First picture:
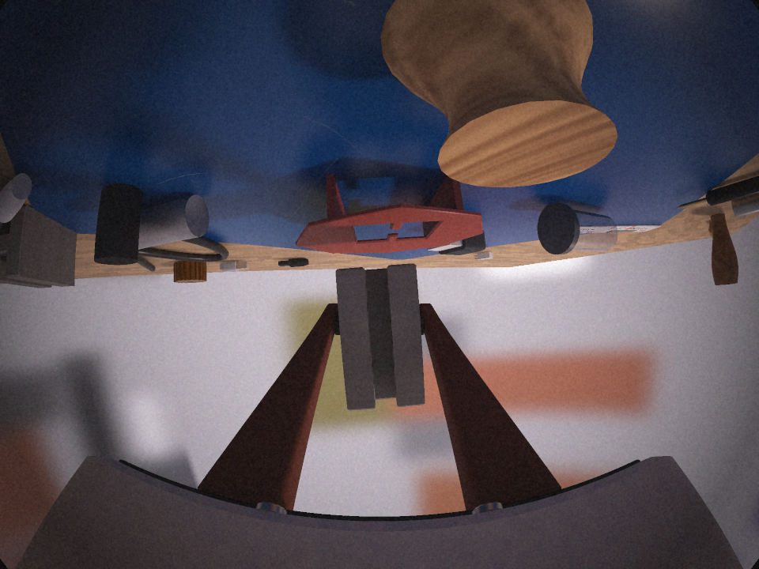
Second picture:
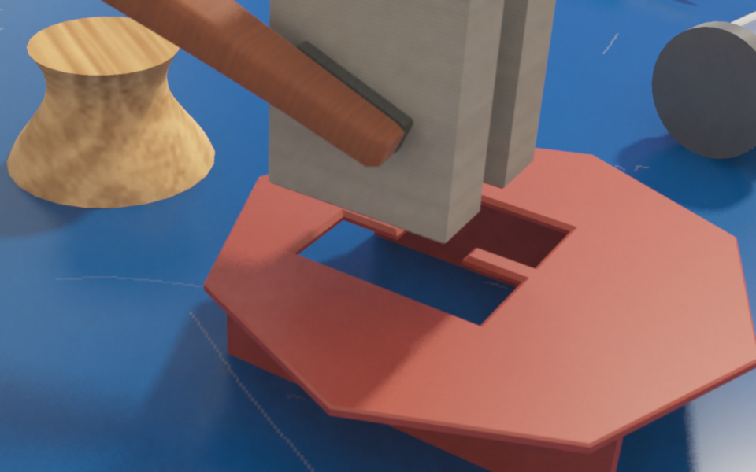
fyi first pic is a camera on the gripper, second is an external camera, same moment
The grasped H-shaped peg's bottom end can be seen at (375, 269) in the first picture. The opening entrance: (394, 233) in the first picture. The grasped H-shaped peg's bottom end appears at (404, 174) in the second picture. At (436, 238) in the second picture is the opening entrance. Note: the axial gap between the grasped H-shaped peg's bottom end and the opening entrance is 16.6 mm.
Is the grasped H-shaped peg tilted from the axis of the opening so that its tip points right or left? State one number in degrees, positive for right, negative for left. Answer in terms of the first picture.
0

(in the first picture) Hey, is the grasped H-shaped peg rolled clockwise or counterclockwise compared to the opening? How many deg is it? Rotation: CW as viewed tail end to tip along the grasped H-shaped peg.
Counterclockwise, 1°

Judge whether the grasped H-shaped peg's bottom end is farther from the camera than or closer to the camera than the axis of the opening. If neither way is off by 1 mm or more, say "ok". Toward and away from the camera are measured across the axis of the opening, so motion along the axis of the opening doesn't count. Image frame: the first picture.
Closer

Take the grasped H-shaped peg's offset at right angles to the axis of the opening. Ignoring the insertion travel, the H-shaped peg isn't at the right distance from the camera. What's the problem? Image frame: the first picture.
It's too close to the camera.
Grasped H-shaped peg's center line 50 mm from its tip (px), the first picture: (384, 379)
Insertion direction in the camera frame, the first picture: [-0.07, -1.00, 0.05]
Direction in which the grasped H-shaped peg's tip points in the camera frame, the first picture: [-0.07, -1.00, 0.05]
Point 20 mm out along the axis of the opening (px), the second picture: (446, 138)
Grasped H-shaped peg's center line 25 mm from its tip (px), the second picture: (415, 32)
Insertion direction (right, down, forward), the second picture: [-0.05, 0.85, 0.53]
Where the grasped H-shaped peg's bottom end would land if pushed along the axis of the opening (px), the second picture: (397, 259)
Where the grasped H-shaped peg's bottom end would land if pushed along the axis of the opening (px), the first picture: (373, 233)

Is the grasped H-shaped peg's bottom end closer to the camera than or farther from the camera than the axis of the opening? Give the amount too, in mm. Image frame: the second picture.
Closer, 8 mm

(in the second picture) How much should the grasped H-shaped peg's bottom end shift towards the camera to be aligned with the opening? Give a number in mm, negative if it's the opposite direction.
-8

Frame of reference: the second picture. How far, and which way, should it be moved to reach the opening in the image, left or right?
6 mm right
